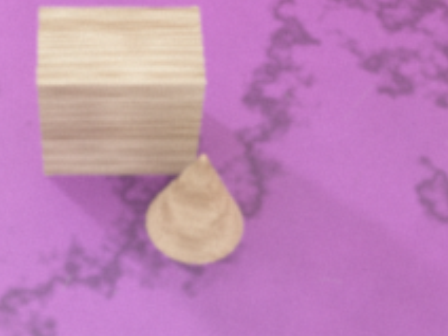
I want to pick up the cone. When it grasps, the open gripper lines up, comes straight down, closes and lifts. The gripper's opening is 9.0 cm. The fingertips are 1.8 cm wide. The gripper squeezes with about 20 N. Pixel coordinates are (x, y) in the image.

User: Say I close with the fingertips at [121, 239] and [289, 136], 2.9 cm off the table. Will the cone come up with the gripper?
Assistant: Yes
